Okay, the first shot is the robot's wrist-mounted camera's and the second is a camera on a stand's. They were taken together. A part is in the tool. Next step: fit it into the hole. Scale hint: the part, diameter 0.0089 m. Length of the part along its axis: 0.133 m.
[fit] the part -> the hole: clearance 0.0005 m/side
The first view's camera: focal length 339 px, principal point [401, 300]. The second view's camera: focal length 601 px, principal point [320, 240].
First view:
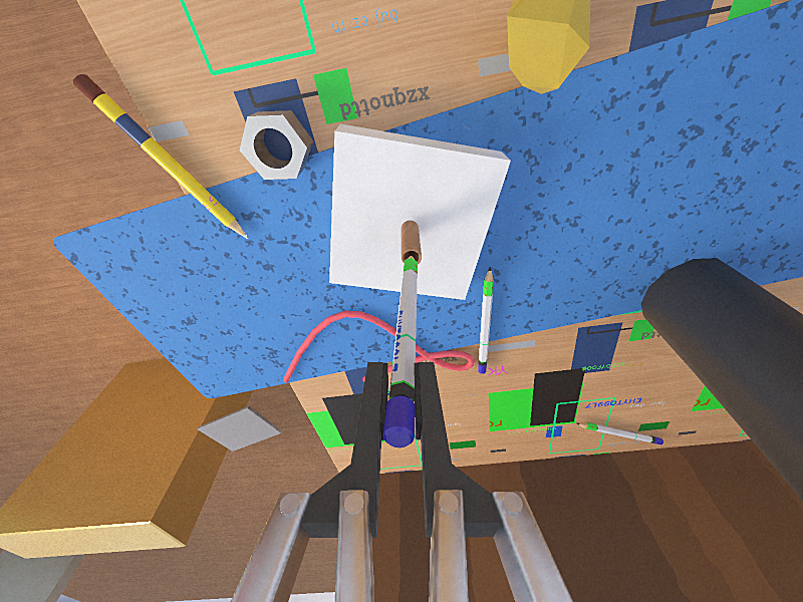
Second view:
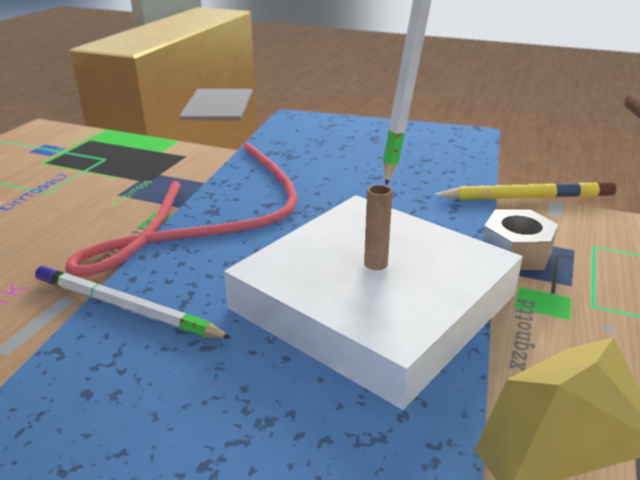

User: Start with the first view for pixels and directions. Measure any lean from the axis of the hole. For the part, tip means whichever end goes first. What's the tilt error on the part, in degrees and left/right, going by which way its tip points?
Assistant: 3° right
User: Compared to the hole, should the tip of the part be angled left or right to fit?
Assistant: Left.
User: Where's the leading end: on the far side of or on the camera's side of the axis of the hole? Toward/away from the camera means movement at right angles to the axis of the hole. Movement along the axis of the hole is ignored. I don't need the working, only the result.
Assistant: camera's side
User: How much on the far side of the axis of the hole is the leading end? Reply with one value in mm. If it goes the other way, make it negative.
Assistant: -3.2
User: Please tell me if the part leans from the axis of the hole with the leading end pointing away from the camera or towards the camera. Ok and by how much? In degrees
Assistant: away, 6°
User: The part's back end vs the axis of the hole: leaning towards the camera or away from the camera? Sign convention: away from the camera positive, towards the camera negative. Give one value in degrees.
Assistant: -6
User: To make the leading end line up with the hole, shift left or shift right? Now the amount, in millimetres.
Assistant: right, 0.2 mm
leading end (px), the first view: [411, 256]
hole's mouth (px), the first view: [411, 257]
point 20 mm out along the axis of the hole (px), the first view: [412, 274]
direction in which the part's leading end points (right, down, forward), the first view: [0.05, -0.50, 0.86]
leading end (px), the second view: [386, 184]
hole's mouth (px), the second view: [379, 189]
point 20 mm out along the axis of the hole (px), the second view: [381, 152]
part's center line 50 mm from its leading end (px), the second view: [405, 85]
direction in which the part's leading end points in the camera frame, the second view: [-0.12, 0.85, 0.52]
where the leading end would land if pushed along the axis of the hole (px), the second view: [386, 190]
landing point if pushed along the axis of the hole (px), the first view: [411, 253]
